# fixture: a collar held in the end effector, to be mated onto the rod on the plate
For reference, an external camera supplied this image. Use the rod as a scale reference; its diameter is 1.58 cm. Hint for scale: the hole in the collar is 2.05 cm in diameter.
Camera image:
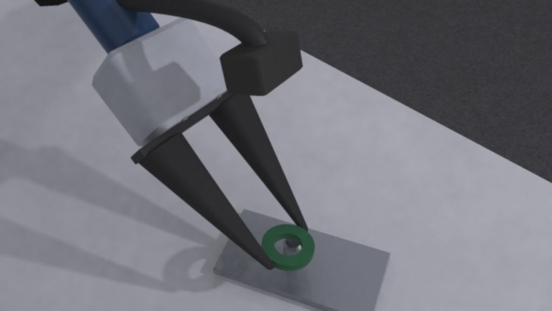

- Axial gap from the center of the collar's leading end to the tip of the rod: 11 mm
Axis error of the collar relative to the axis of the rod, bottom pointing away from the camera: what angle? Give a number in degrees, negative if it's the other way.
-7
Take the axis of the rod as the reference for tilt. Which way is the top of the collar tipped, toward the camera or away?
away
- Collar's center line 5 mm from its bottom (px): (288, 245)
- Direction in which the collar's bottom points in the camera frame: [-0.07, 0.75, 0.66]
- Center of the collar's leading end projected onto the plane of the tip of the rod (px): (287, 257)
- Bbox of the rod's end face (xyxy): [285, 234, 301, 248]
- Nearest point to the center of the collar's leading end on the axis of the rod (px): (293, 232)
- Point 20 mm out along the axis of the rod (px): (293, 226)
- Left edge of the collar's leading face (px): (261, 248)
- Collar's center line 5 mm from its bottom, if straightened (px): (287, 245)
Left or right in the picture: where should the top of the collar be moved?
Left
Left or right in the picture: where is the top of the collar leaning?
Right
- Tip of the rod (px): (293, 241)
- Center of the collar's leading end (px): (287, 249)
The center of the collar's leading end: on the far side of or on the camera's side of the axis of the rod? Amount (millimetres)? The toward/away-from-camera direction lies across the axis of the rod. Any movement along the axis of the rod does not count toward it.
Camera's side, 14 mm
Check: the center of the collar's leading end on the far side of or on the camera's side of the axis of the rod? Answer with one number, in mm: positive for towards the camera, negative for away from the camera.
14
